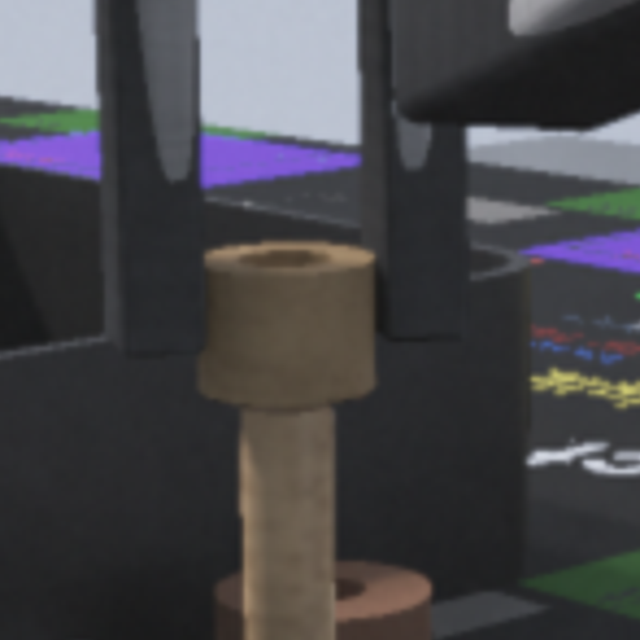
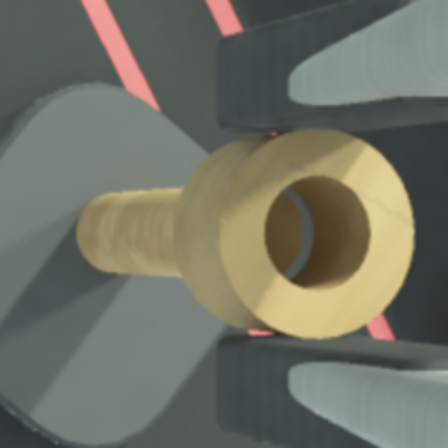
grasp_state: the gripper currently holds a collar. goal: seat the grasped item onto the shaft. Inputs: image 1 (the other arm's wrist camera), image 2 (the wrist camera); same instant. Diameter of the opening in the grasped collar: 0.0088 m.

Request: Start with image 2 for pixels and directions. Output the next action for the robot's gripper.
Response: It's lined up and straight, so guide it straight on.
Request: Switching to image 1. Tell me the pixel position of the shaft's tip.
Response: (286, 403)
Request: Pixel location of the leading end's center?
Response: (287, 388)
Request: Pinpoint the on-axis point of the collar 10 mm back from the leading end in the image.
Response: (284, 277)
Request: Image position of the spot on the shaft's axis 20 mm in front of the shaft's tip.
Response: (282, 180)
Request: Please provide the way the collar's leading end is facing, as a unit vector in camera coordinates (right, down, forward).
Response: [0.02, 0.96, 0.29]
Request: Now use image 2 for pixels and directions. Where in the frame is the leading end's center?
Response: (263, 234)
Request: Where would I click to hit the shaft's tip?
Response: (257, 232)
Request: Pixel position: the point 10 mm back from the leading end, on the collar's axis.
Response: (309, 233)
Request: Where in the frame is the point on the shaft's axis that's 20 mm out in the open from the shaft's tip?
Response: (354, 232)
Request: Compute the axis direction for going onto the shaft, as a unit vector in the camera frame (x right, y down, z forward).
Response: [-0.29, 0.00, 0.96]
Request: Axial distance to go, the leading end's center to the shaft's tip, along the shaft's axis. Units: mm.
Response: 1 mm
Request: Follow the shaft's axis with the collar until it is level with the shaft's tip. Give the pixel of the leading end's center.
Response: (257, 234)
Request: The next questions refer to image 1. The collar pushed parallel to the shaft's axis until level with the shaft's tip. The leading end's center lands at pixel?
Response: (287, 403)
